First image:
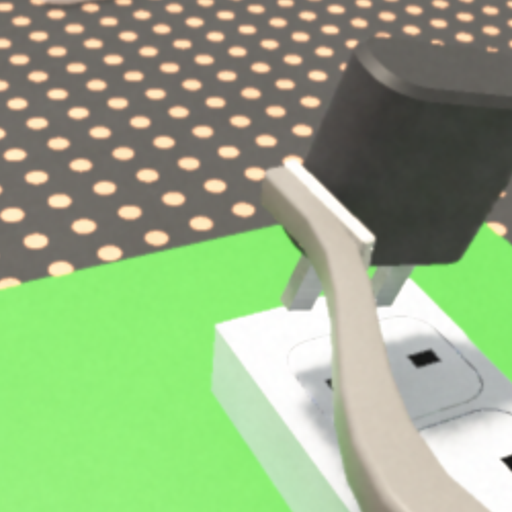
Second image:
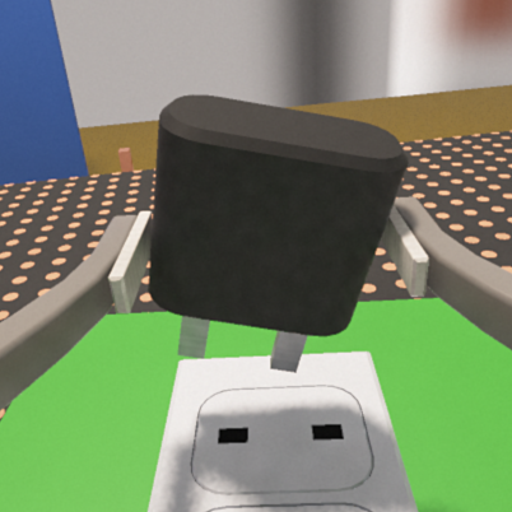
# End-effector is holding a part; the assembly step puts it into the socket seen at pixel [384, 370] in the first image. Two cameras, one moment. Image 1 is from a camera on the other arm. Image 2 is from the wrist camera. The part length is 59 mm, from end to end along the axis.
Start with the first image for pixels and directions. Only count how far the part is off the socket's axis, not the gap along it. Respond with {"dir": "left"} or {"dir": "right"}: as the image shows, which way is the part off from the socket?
{"dir": "left"}
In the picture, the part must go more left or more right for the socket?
More right
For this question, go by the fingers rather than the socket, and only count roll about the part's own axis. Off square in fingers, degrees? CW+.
+3°
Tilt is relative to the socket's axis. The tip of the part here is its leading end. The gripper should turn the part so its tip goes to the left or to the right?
So the tip goes to the right.
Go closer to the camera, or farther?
Closer.
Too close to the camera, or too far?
Too far.
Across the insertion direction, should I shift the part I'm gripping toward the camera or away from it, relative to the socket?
I should shift it toward the camera.
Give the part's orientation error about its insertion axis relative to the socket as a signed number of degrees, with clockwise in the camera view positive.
2°
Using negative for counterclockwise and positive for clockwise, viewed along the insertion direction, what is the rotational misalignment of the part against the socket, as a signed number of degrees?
+2°
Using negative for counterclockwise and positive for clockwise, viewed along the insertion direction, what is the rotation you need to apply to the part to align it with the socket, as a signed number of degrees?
-2°
